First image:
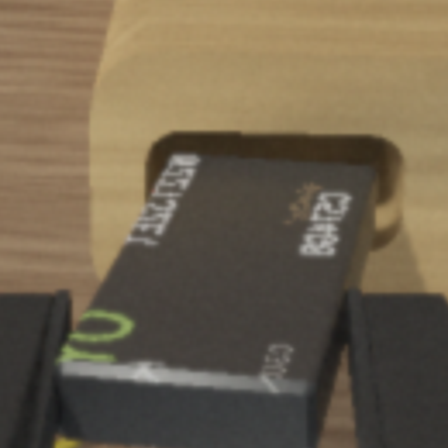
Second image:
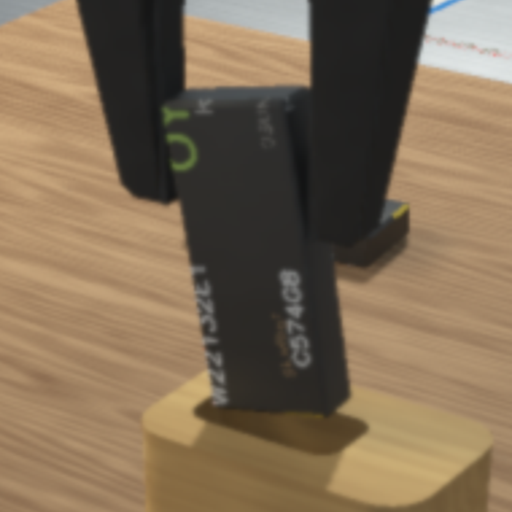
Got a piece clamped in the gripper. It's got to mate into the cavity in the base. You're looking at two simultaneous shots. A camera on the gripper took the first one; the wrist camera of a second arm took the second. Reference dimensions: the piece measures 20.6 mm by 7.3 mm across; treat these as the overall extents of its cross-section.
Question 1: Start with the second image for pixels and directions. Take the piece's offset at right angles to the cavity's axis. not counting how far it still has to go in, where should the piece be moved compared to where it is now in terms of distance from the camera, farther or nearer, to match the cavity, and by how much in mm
nearer, 1 mm
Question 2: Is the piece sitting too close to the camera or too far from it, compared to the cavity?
Too far
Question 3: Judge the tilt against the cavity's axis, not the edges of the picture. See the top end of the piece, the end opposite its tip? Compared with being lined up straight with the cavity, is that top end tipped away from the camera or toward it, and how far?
Away from the camera, 6 degrees.
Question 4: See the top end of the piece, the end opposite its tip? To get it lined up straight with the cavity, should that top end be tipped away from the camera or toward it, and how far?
Toward the camera, 6 degrees.
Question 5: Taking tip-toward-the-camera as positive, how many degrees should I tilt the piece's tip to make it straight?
-6 degrees
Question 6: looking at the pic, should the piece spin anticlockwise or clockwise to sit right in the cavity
clockwise
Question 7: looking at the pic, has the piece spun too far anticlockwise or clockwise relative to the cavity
anticlockwise
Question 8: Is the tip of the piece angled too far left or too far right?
Too far right
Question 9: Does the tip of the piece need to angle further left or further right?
Further left
